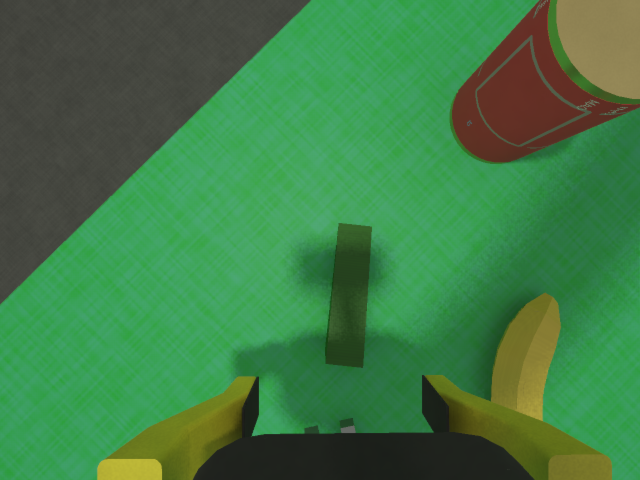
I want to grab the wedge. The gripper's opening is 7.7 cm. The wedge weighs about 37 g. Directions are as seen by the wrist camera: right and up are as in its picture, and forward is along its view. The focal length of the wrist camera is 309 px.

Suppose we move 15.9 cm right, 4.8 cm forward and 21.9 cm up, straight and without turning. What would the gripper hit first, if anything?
The can
